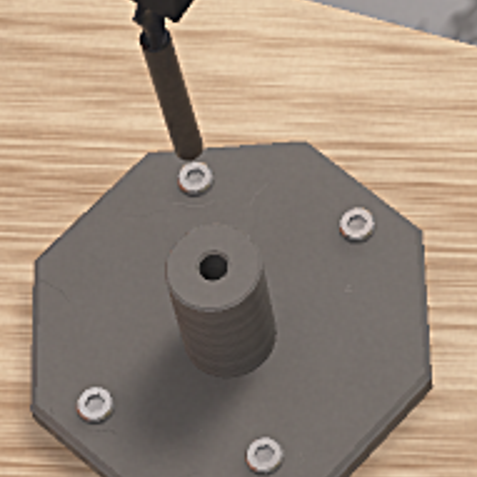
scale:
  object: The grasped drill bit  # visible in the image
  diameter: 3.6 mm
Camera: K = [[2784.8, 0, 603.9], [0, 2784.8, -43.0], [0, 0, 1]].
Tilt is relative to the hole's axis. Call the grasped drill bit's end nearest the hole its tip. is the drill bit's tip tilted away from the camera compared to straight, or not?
yes
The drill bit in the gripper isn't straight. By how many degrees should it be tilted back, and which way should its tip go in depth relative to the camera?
2°, tip toward the camera
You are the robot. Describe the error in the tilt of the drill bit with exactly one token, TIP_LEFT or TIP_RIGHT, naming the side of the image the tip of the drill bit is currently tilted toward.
TIP_RIGHT
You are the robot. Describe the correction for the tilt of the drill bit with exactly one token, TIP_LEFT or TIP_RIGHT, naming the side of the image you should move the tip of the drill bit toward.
TIP_LEFT
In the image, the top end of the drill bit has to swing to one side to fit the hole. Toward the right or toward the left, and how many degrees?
Toward the right, 2°
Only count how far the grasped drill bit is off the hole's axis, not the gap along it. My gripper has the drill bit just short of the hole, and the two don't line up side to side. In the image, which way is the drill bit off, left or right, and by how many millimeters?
Right, 0.7 mm
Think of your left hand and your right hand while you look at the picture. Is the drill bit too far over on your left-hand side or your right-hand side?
It's too far over on the right-hand side.
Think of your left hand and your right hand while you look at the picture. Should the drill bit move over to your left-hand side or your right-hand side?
It should move over to the left-hand side.
